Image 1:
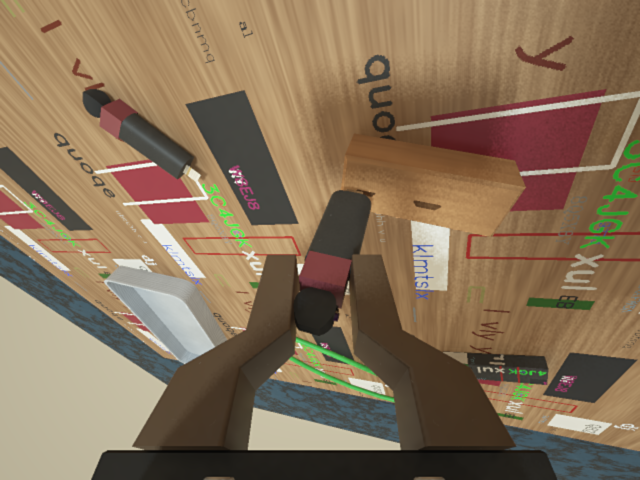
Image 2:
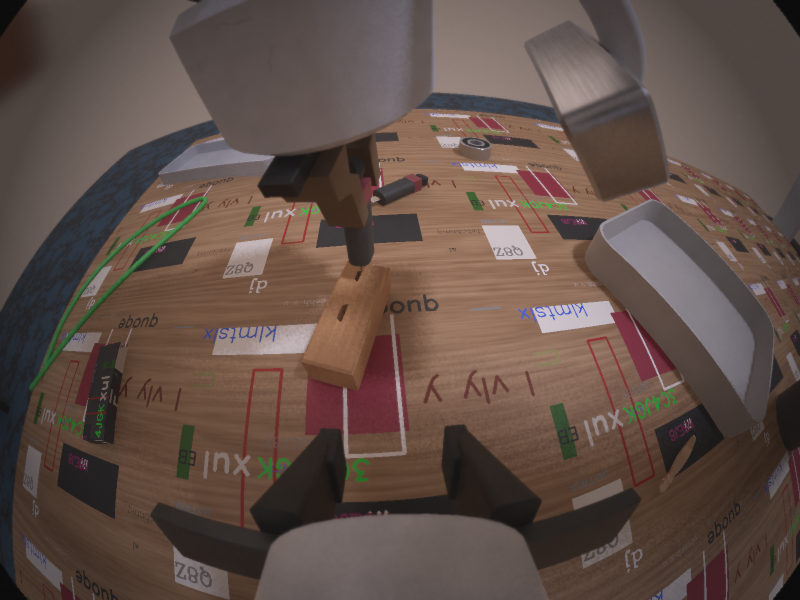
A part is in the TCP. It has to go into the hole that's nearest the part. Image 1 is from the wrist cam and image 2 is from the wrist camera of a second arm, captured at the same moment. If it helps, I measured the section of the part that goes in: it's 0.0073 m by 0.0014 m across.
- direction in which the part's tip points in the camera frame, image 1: [0.26, -0.69, 0.68]
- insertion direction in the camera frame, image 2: [-0.01, 0.62, 0.78]
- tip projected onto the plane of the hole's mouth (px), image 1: [355, 188]
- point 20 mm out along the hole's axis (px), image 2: [354, 249]
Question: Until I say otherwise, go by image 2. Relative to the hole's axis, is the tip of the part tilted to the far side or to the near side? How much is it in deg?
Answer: 0°
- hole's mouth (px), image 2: [357, 275]
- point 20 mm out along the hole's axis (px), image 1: [357, 223]
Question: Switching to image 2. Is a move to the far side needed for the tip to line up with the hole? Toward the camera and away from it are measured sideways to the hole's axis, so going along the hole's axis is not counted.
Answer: no
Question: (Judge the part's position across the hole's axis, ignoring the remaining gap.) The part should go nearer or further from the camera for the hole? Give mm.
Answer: Nearer, 4 mm.
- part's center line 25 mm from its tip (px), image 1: [341, 230]
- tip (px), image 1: [354, 191]
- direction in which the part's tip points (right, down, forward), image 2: [-0.01, 0.63, 0.78]
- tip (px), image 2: [363, 267]
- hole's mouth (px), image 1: [365, 193]
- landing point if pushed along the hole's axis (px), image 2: [363, 270]
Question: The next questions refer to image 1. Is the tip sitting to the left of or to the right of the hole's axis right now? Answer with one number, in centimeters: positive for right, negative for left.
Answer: -0.5
